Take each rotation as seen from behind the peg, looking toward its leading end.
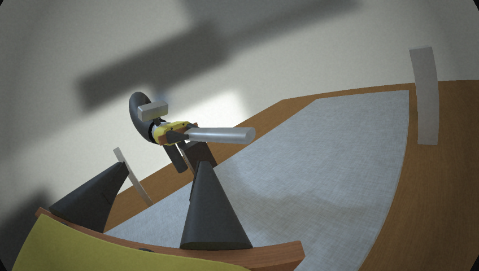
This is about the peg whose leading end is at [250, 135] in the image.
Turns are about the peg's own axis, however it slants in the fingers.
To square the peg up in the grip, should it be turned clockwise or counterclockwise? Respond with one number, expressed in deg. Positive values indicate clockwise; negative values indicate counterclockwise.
-9
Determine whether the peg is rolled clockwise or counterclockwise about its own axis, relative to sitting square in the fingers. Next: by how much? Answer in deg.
Clockwise, 9 degrees
